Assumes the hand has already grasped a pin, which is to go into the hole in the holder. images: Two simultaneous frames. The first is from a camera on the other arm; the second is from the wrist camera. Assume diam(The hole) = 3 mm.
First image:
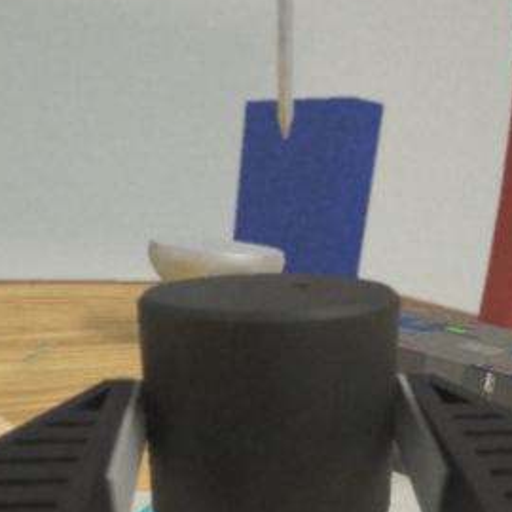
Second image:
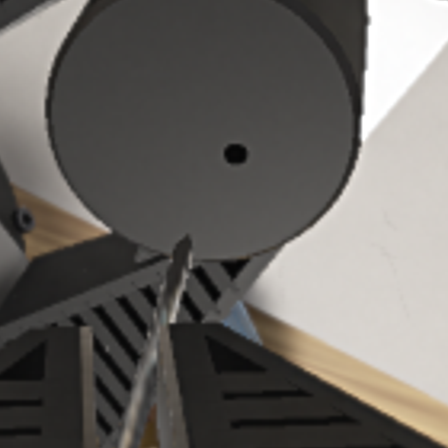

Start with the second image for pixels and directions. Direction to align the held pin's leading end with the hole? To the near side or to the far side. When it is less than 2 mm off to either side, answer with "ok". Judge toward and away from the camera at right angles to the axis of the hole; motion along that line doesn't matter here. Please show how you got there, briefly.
The second image: tip at (188, 234), hole at (235, 154)
The first image: tip at (285, 139), hole at (299, 285)
Let g be the gap along the axis, d the offset away from the second image's camera, and s the offset to the right in the second image
s ≈ -2.8 mm
In the second image it looks 9.4 mm out along the axis: 0.47 g + 0.88 d + 0.02 s = 9.4
In the first image it looks 20.3 mm out along the axis: 0.99 g - 0.09 d + 0.11 s = 20.3
Solving: g = 20.8 mm, d = -0.4 mm
=> ok
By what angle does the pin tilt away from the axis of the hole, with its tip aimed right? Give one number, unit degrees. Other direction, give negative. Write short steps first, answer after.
Tip at (188, 234)
30 mm back along its center line: (136, 413)
If it were straight, that would be at (136, 413)
The difference has a component of 0.0 px right
At about 11.49 px/mm, that's 0.0 / 11.49 = 0.0 mm
Its tail end leans asin(0.0 / 30) = 0° that way
=> 0
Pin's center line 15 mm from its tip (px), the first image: (284, 18)
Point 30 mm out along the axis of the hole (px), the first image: (300, 68)
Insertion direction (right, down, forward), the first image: [0.01, 0.95, 0.31]
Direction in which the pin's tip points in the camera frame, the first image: [0.01, 0.95, 0.31]
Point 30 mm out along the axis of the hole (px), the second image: (200, 291)
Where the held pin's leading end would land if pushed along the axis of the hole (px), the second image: (214, 146)
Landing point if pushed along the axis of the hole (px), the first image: (285, 287)
